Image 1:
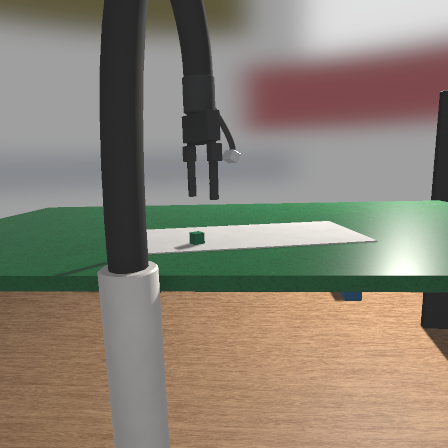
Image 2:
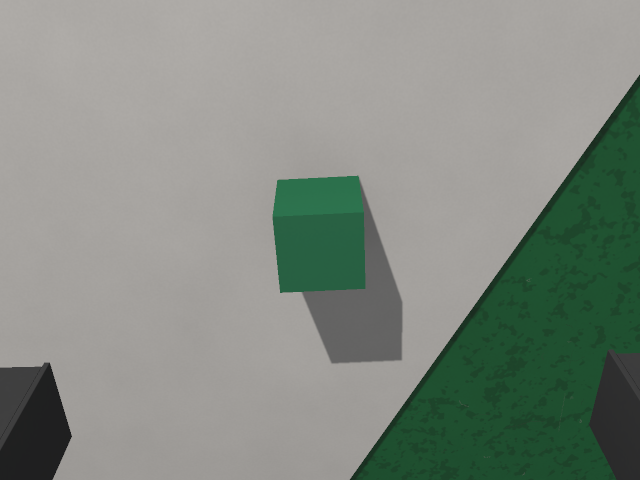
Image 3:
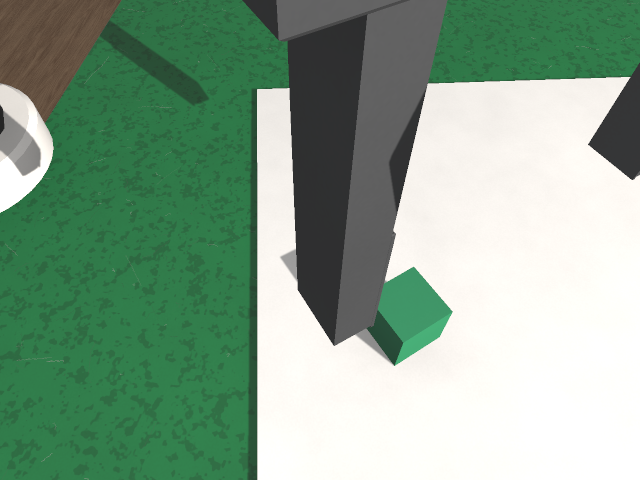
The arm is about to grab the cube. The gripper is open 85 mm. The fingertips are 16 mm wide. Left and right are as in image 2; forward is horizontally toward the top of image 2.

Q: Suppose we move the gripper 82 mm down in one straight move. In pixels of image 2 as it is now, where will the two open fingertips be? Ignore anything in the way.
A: (168, 186) and (479, 179)

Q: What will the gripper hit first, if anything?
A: Nothing
